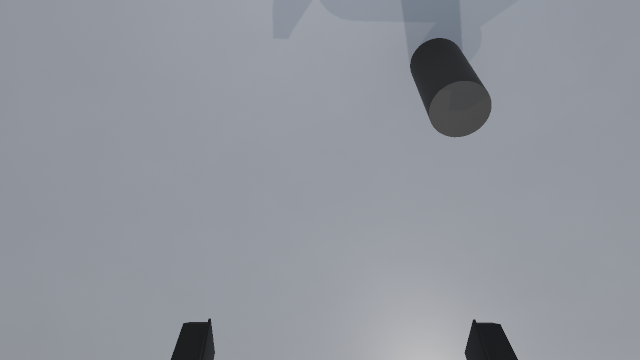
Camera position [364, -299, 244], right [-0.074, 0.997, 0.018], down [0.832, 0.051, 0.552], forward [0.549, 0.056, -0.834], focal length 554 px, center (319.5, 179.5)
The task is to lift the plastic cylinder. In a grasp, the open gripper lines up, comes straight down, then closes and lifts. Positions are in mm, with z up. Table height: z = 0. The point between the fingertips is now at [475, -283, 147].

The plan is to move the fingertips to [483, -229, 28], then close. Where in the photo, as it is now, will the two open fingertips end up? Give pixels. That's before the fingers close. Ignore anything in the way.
[374, 142] and [519, 144]

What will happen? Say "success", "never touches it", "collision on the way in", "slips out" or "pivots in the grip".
never touches it
